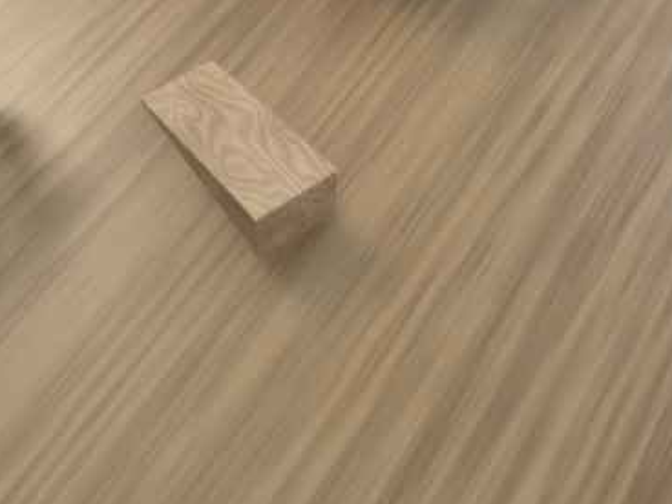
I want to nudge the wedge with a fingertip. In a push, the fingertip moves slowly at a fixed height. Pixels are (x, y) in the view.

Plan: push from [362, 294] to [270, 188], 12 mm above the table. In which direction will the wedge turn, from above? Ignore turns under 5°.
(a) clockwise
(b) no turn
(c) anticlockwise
b
